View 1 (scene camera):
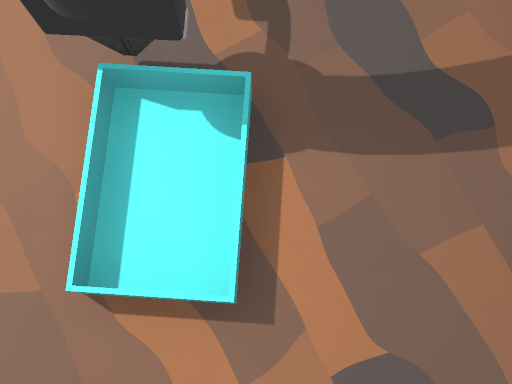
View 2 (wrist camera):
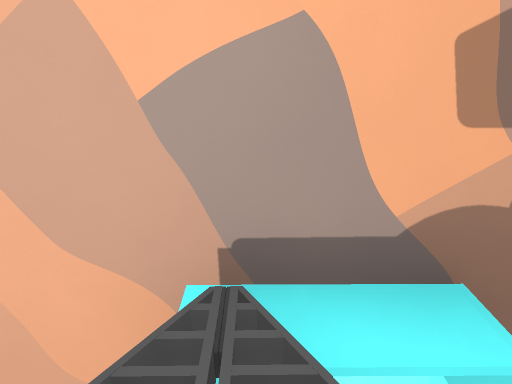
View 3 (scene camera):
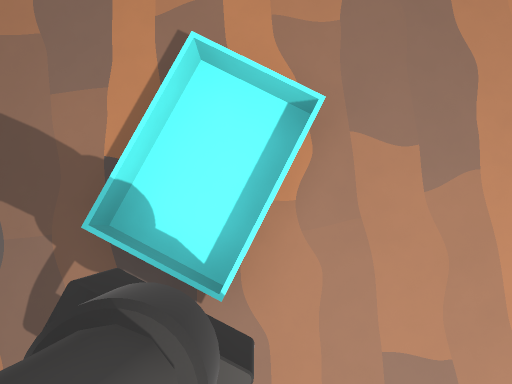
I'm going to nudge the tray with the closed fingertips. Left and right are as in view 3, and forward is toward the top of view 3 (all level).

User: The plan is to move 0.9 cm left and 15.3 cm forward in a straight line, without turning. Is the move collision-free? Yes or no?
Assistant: No
